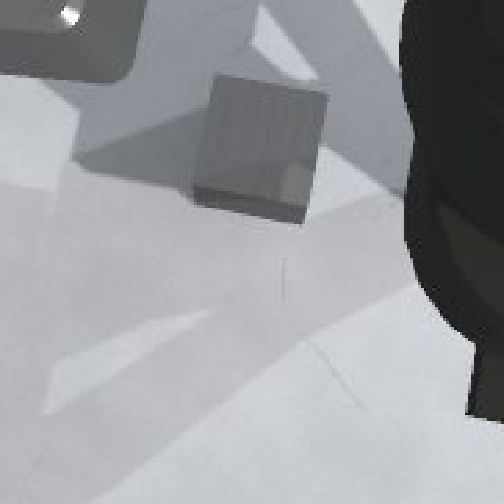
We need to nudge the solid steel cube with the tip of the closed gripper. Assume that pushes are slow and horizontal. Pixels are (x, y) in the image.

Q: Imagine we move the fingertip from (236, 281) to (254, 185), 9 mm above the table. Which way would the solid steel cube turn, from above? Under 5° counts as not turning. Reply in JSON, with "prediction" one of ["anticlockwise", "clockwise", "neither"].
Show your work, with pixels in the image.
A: In the image, it goes mostly up.
The center of mass is at (259, 151).
The push's line passes through the center of mass.
Pushing up, through the center of mass, slides it with almost no turn.
Answer: {"prediction": "neither"}
